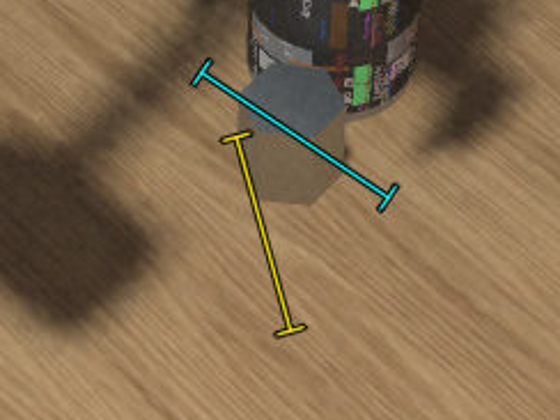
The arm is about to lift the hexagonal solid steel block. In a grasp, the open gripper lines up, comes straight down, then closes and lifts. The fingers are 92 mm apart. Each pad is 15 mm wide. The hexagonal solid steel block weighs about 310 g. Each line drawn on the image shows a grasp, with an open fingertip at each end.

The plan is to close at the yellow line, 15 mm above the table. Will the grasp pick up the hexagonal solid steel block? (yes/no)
no
